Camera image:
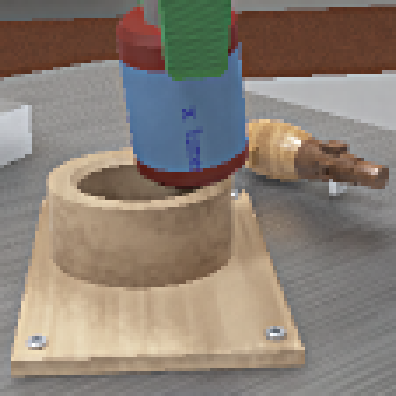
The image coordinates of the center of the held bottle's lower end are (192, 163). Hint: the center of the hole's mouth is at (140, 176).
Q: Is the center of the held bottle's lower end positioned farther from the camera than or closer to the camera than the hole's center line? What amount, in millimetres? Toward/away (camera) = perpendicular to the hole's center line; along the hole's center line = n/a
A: Unclear from this view: somewhere between 9 mm closer and 4 mm farther. I'd look again from closer, or from another side.
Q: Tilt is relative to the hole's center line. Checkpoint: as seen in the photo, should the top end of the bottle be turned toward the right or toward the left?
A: right
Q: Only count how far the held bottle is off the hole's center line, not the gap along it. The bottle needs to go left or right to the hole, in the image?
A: Left
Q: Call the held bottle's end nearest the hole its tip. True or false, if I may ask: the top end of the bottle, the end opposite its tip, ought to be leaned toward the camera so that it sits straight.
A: False
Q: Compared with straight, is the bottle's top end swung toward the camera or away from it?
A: The top end is swung toward the camera.
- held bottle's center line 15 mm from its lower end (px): (186, 112)
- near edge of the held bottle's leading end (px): (195, 188)
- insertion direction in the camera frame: [0.02, 0.94, 0.33]
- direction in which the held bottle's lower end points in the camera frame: [0.12, 0.86, 0.49]
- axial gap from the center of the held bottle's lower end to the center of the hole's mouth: 3 mm
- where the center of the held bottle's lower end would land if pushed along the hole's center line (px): (193, 173)
